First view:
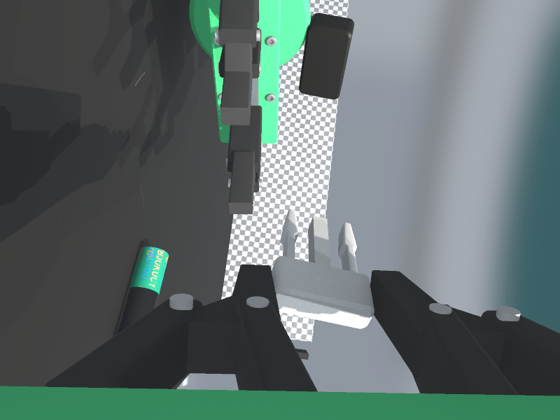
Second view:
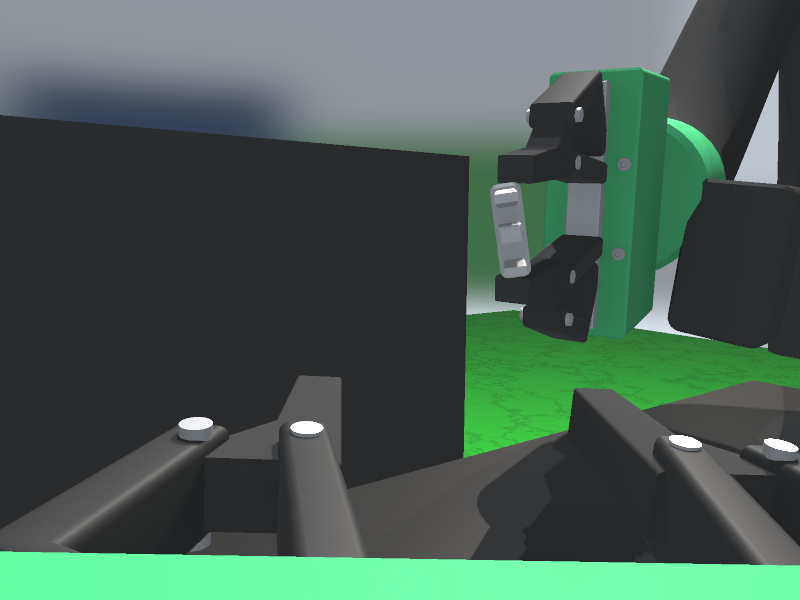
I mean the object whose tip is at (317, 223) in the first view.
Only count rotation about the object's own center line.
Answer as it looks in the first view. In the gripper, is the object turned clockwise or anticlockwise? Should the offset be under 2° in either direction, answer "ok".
clockwise
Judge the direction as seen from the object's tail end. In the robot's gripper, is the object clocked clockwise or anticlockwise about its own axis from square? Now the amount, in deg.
clockwise, 9°
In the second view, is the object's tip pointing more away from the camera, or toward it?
toward
